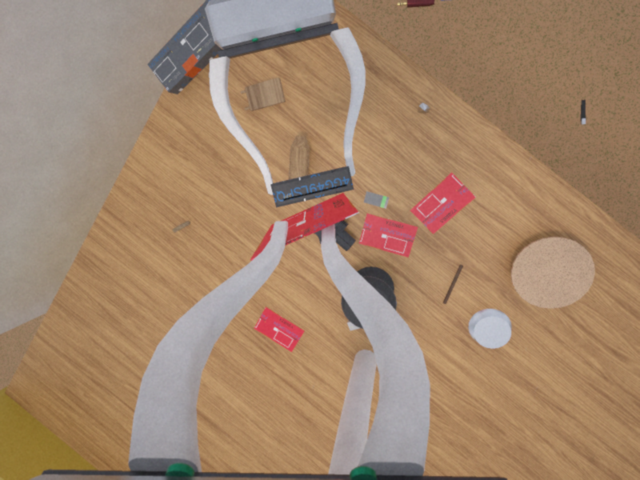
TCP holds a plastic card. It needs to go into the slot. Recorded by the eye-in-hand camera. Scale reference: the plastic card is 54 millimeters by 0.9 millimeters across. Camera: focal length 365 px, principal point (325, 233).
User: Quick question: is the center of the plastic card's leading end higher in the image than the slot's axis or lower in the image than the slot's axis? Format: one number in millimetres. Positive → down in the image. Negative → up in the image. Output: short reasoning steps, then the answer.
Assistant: Tip at (307, 209), slot at (315, 192)
Gap along the axis ≈ 58.0 mm
Pushed straight in, it lands at (308, 201)
Its miss has a component of 9.6 px down in the image
Scale that way ≈ 1.19 px/mm
Offset = 9.6 / 1.19 = 8.1 mm
=> 8.1
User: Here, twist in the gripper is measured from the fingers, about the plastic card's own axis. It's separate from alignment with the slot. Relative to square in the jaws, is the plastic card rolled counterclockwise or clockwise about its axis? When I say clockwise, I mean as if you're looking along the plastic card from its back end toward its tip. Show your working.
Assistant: Across its tip, its midline runs from (273, 224) to (341, 193)
Square in the fingers, that would run from (269, 208) to (344, 210)
So it's rolled about 26° counterclockwise
=> Counterclockwise
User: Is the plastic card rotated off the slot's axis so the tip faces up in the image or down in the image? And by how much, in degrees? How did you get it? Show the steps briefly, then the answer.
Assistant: Tip at (307, 209)
50 mm back along its center line: (305, 222)
If it were straight, that would be at (305, 219)
The difference has a component of 3.2 px down in the image
At about 1.8 px/mm, that's 3.2 / 1.8 = 1.8 mm
Its back end leans asin(1.8 / 50) = 2° that way, so its tip points up in the image
=> Up, 2°
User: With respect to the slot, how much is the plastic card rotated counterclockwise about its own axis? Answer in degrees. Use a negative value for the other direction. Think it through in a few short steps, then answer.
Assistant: Across its tip, its midline runs from (273, 224) to (341, 193)
Matched to the slot, that would run from (270, 217) to (343, 201)
So it's rolled about 11° counterclockwise
=> 11
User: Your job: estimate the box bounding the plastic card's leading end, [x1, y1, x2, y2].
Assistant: [273, 193, 341, 225]
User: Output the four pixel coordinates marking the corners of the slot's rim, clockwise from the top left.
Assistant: (284, 198), (345, 184), (345, 186), (284, 200)
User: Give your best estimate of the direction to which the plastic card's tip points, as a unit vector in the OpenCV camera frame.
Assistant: [-0.03, -0.21, 0.98]
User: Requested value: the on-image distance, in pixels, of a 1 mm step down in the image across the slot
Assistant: 1.2
